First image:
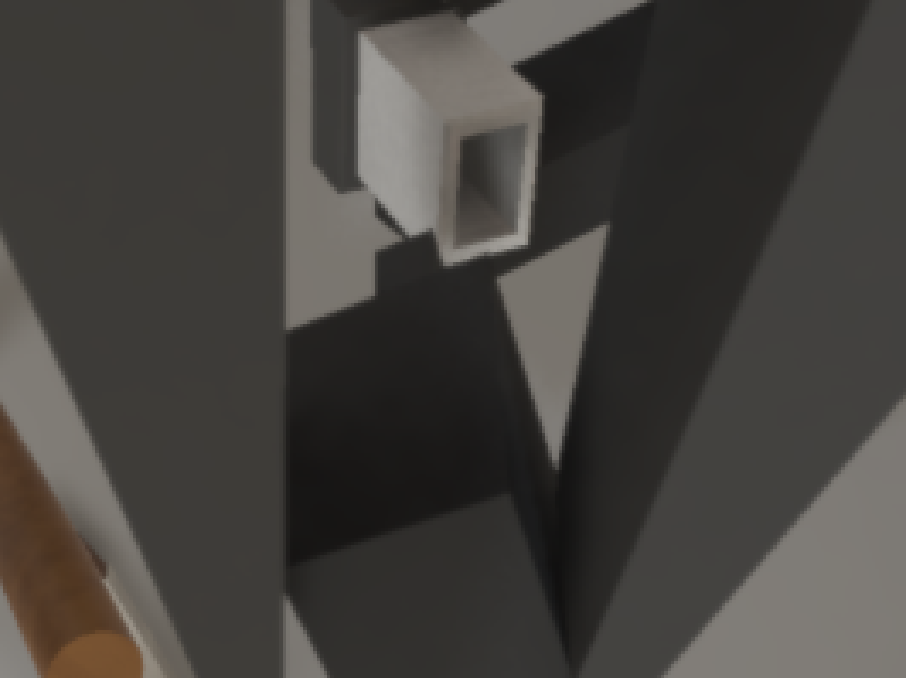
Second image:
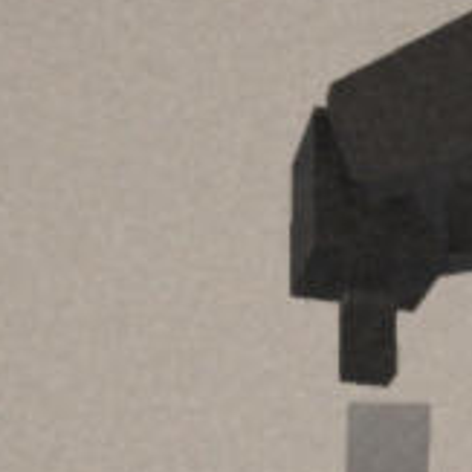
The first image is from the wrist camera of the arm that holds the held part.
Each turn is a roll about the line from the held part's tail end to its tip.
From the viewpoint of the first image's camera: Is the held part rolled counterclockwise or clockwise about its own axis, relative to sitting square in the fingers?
counterclockwise

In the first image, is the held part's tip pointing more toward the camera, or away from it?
away
